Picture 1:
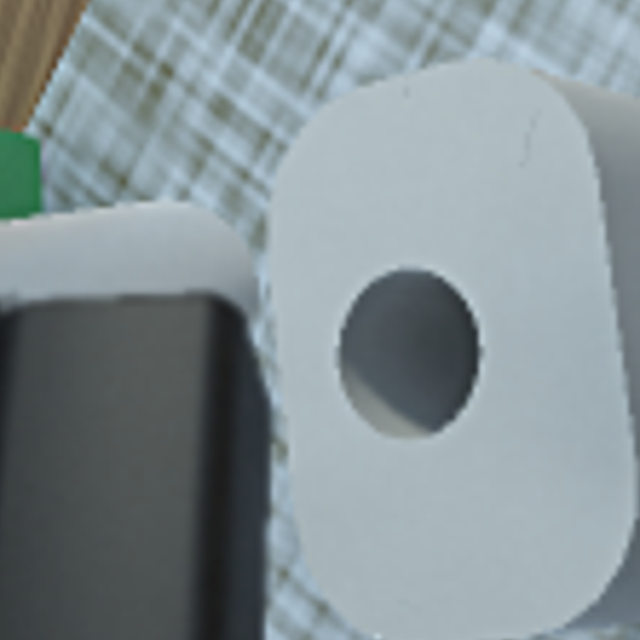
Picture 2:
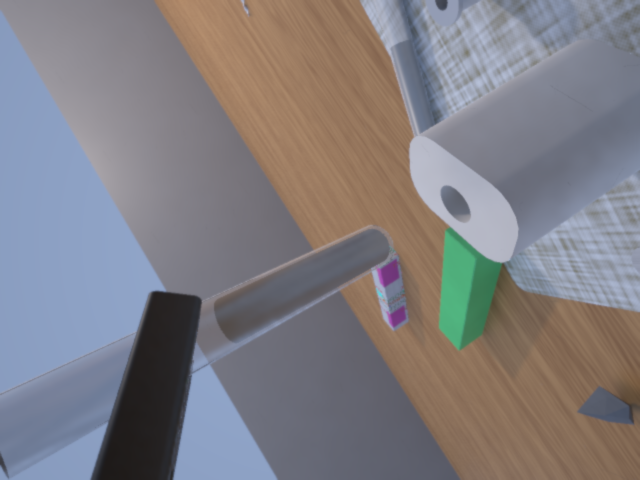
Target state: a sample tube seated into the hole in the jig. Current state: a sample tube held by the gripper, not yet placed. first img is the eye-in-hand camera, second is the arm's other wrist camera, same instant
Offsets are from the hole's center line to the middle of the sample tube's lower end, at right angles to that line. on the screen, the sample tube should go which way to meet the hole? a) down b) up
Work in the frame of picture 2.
a

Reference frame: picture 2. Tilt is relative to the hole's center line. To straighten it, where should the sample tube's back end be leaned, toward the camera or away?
It should be leaned away from the camera.

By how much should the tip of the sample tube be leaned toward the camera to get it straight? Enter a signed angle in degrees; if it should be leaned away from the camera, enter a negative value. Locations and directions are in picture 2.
31°

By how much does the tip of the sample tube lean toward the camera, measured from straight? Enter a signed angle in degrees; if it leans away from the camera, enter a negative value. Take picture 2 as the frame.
-31°

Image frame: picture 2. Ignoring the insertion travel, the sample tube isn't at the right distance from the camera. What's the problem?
It's too far from the camera.

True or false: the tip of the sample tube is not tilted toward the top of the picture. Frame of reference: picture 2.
True

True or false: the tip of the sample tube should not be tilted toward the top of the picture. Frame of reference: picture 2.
False

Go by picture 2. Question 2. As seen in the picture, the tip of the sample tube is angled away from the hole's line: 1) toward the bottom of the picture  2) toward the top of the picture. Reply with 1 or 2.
1
